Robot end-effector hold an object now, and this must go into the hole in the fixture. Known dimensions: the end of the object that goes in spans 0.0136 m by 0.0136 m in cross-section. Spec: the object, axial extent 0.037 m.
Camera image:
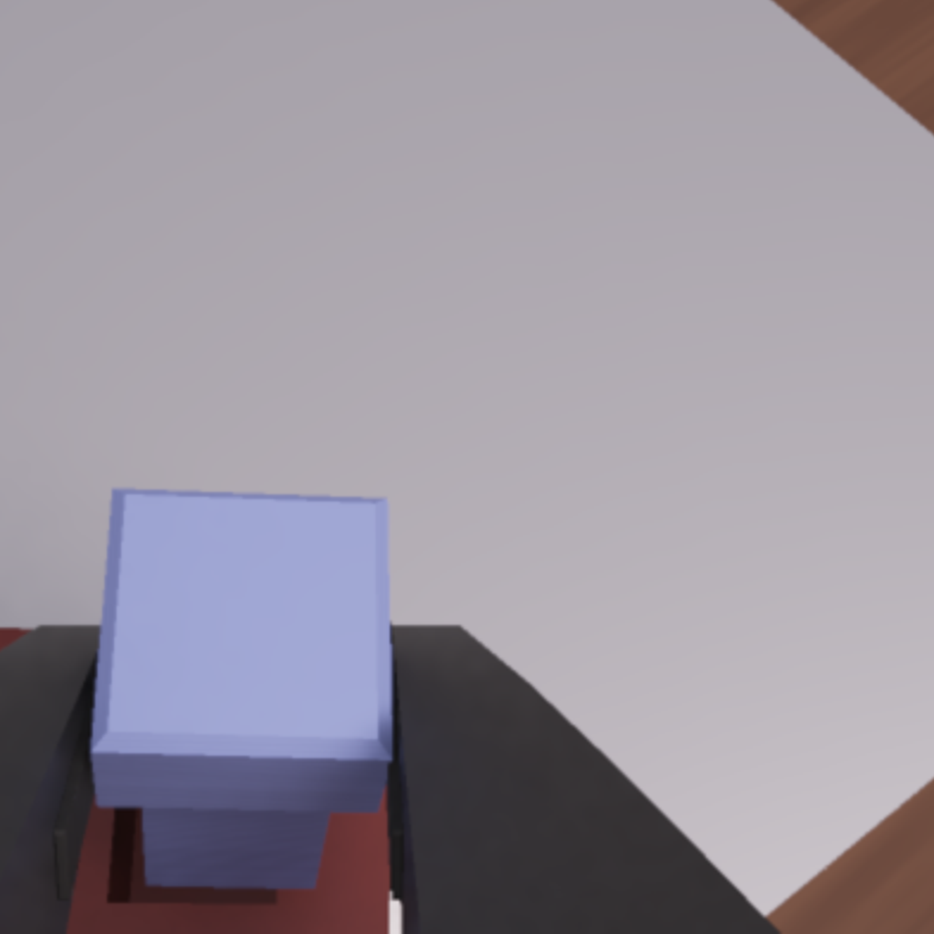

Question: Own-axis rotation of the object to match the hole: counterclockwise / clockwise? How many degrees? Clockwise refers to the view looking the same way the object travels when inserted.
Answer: Clockwise, 1 deg

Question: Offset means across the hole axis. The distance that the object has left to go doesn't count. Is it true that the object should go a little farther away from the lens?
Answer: Yes

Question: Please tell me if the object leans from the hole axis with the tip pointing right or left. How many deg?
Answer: Left, 4 deg

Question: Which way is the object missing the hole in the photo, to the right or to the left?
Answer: It's missing it to the right.

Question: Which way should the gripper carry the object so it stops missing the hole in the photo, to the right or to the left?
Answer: It should carry it to the left.

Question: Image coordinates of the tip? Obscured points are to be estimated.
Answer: [233, 807]

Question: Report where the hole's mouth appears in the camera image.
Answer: [196, 820]

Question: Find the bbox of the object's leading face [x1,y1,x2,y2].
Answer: [151, 733, 310, 885]

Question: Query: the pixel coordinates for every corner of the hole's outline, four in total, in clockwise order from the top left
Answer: [120, 740], [281, 743], [276, 904], [106, 902]

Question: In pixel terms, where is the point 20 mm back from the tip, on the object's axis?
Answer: [239, 714]

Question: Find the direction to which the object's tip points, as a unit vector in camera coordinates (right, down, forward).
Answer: [-0.07, 0.55, 0.83]

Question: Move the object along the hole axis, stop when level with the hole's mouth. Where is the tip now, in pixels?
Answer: [234, 822]
